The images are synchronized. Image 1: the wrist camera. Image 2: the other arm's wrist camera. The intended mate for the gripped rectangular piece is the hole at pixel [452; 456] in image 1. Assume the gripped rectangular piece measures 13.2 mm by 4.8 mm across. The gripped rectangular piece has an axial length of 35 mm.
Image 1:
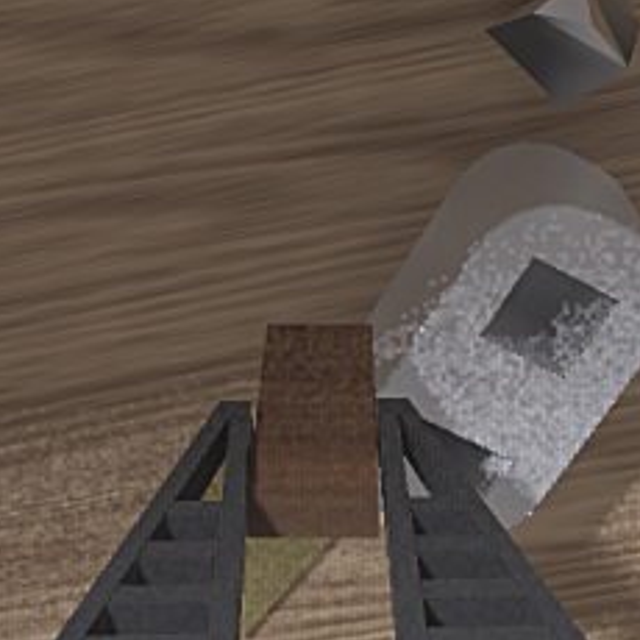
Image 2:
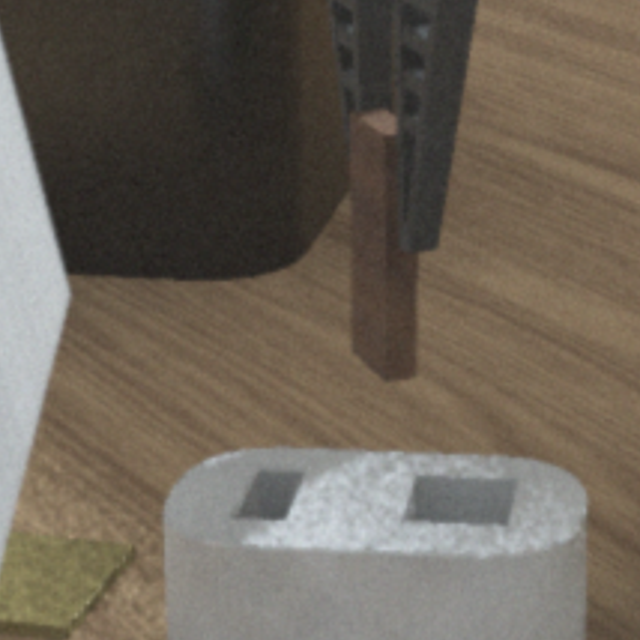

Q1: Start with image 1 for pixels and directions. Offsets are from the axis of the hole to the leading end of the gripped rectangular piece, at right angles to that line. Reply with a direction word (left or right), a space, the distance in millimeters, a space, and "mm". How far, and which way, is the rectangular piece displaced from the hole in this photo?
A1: left 15.8 mm

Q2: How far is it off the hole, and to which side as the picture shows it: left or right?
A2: 15.8 mm to the left

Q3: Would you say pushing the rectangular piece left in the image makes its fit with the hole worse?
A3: Yes

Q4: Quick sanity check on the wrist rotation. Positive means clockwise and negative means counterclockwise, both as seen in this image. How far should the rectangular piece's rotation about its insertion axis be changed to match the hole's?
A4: 30°

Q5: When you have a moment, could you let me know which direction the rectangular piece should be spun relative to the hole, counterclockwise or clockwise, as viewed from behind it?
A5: Clockwise

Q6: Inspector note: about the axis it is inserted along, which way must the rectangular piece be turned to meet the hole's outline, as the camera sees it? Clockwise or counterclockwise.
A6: clockwise

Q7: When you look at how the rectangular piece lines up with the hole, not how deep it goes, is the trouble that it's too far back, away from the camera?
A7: No
